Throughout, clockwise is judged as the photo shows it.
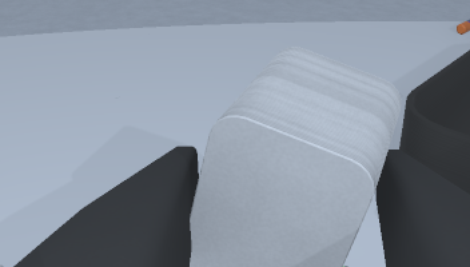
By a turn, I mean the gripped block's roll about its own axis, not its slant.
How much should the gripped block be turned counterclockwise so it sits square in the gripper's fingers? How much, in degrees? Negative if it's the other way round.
14
